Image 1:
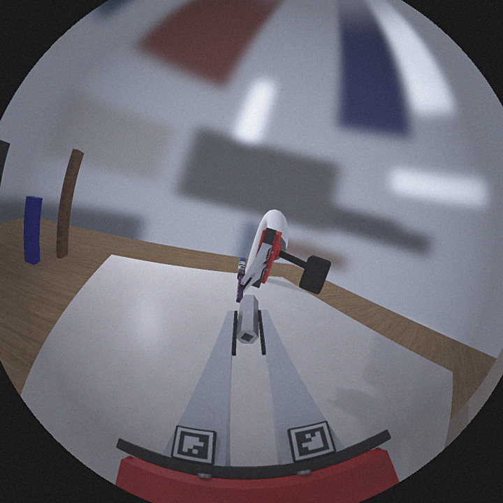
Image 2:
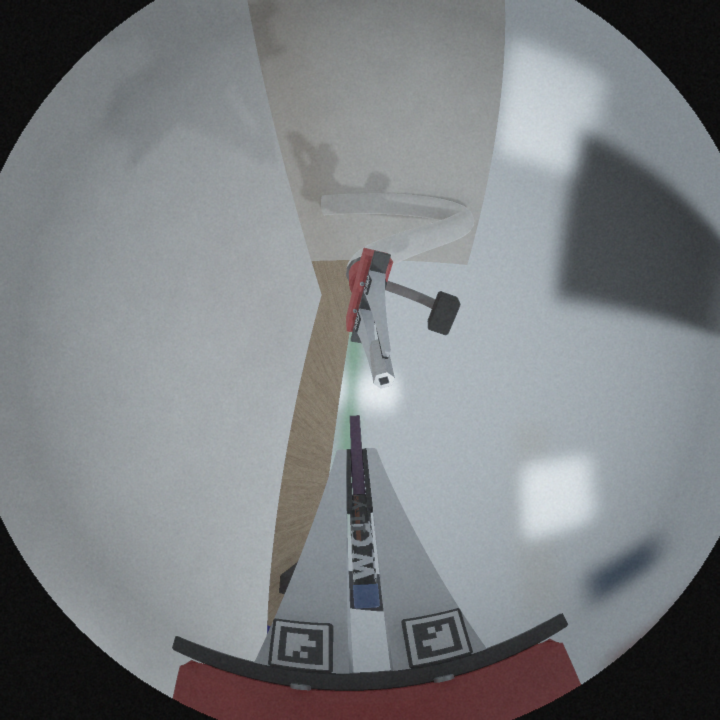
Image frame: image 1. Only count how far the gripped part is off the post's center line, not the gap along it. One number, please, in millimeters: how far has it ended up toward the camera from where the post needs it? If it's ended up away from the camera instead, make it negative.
+19.6 mm
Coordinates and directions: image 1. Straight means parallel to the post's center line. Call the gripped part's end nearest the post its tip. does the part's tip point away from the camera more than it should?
yes
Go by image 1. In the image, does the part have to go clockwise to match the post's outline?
No.
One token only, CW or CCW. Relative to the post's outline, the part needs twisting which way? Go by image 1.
CCW
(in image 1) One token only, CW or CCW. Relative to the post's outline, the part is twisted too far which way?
CW
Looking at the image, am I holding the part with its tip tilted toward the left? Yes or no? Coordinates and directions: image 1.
No
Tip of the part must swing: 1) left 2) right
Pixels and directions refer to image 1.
1
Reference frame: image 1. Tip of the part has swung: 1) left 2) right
2
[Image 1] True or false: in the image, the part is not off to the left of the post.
True
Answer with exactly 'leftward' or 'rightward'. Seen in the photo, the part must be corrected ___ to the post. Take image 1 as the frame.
leftward
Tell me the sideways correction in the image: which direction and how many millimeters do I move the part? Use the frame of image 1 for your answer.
Left, 9.5 mm
